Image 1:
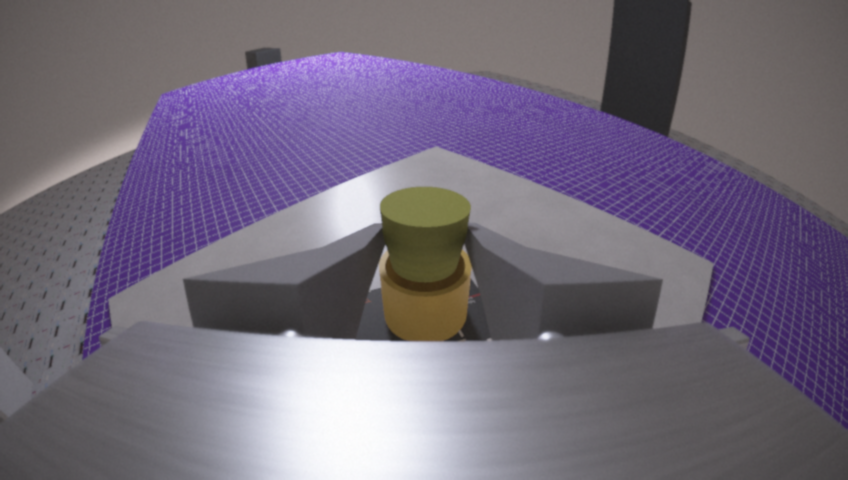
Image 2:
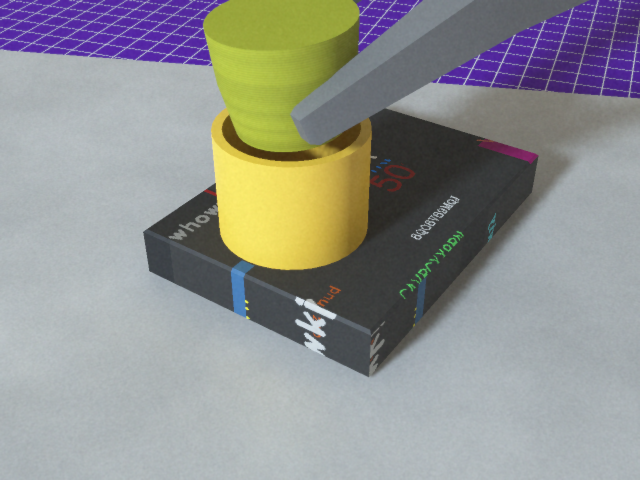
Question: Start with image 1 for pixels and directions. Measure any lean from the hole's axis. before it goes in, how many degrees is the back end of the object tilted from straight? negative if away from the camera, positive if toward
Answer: -4°
